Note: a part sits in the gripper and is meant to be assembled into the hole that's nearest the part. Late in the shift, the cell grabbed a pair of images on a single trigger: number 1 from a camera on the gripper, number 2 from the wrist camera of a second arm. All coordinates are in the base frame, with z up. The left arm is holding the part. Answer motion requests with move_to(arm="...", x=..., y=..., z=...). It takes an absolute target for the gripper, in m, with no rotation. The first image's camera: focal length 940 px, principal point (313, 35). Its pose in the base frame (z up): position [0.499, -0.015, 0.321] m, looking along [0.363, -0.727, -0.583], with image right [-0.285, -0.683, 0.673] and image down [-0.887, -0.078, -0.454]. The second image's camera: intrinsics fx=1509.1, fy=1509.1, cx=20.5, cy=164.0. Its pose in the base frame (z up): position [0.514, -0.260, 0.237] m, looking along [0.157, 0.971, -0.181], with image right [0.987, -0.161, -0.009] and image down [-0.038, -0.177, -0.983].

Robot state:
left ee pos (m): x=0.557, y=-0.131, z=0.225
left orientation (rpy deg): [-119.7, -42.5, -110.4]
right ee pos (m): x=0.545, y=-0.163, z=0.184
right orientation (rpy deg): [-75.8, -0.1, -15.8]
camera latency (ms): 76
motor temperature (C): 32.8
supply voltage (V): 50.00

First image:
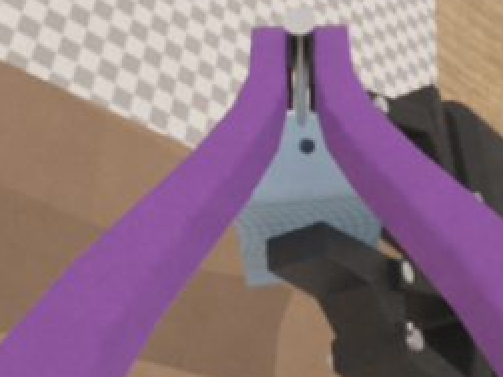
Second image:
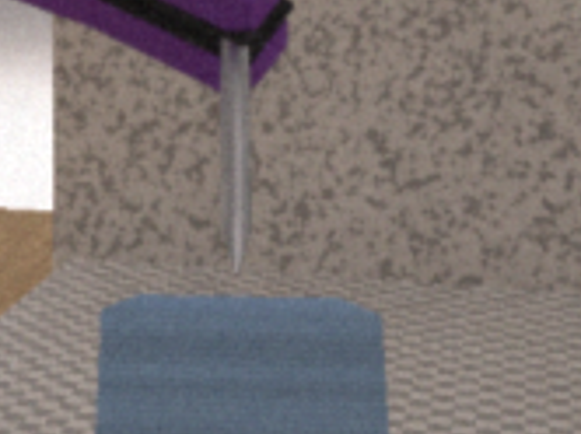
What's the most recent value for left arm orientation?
[-119.7, -42.5, -110.4]
